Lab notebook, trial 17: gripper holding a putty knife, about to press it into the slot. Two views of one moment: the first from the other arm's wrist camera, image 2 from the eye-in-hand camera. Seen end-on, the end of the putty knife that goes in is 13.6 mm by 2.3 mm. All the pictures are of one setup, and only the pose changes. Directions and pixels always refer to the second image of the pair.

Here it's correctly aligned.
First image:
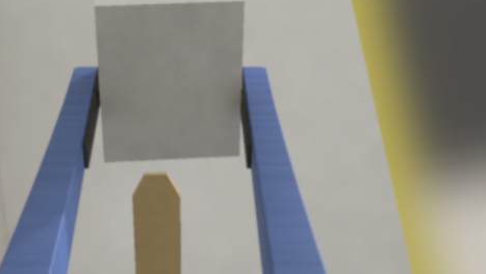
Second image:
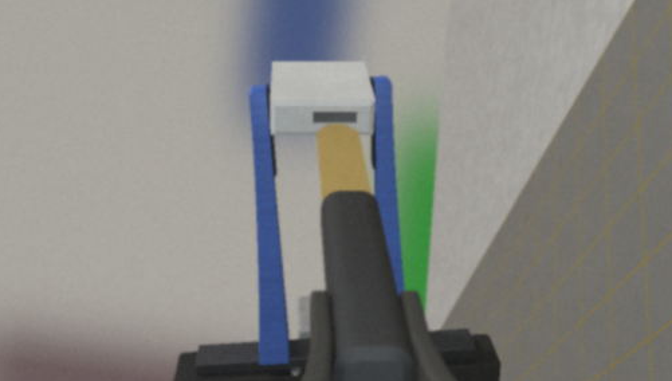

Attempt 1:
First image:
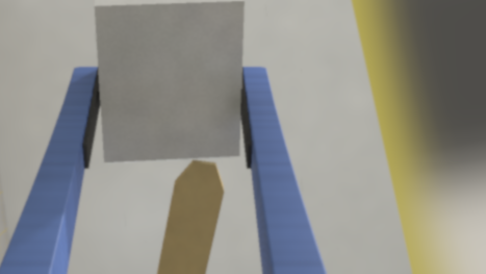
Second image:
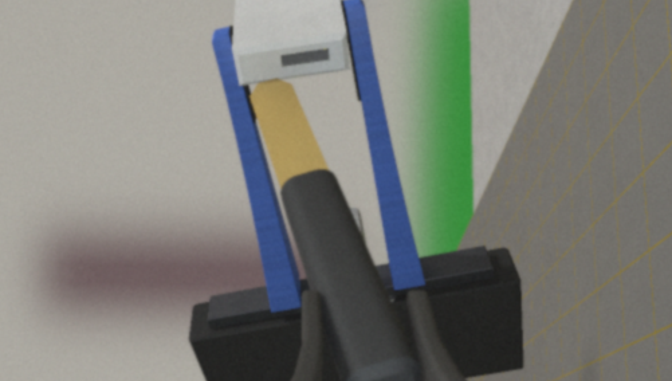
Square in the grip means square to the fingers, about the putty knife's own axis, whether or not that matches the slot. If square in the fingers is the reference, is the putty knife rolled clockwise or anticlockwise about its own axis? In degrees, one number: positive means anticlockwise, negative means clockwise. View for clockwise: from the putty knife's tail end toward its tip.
12
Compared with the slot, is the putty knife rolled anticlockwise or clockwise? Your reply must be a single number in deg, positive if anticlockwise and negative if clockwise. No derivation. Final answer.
3
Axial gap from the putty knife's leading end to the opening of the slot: 1 mm

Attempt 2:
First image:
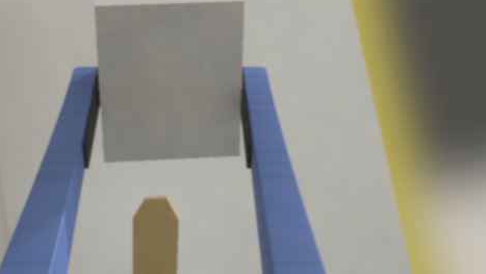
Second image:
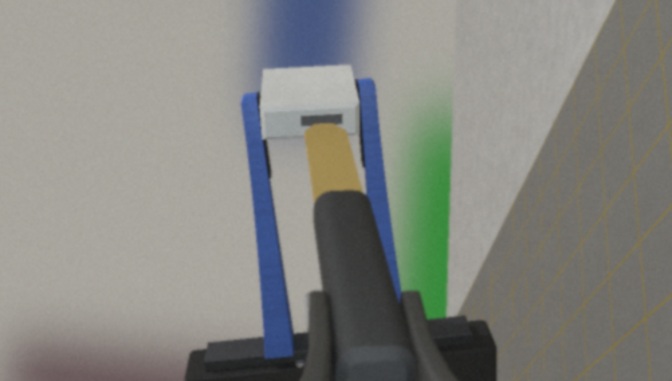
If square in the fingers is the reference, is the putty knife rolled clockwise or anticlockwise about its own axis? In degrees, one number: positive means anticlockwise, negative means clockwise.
0
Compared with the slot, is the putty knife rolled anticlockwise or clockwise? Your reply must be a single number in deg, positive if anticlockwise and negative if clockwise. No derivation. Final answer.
-3
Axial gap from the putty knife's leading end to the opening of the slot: 22 mm
